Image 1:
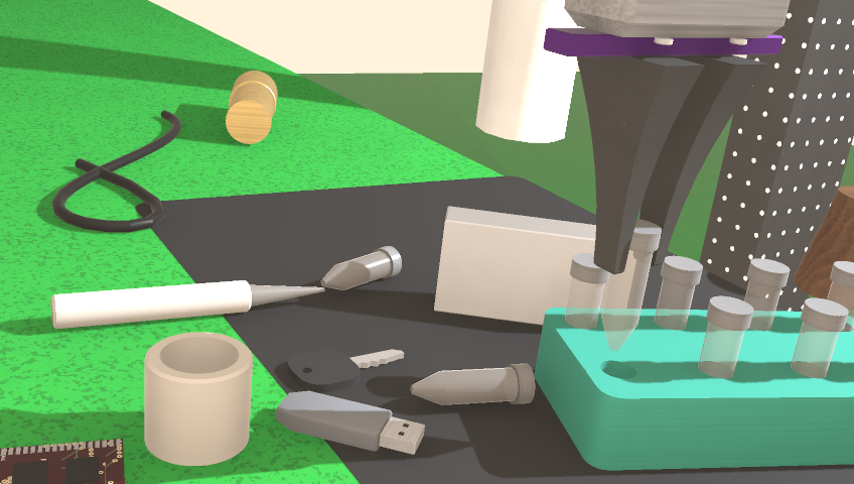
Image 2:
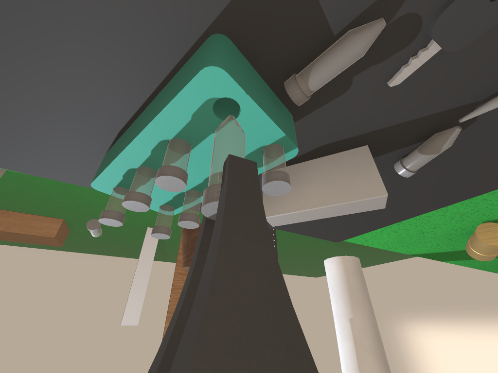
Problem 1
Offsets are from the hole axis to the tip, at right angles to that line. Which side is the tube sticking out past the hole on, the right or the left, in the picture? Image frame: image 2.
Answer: right
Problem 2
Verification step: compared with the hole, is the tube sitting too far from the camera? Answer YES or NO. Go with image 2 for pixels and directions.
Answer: NO
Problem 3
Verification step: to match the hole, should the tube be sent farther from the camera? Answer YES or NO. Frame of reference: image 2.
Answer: YES
